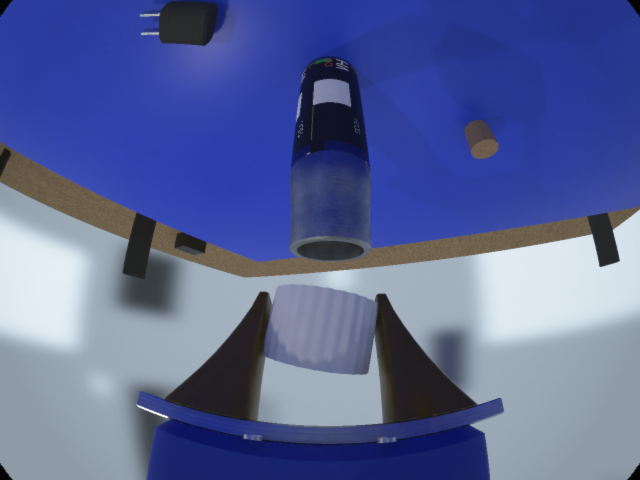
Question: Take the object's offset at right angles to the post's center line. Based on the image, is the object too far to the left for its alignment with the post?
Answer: Yes
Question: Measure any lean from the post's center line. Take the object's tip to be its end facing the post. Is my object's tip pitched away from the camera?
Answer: Yes.
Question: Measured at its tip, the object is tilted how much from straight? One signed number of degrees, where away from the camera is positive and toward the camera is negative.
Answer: +5°
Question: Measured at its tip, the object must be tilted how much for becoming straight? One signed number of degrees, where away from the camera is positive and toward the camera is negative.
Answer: -5°
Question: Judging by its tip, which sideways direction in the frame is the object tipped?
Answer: Right
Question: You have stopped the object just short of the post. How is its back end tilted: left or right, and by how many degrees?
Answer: Left, 9°
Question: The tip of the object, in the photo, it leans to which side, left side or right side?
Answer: right
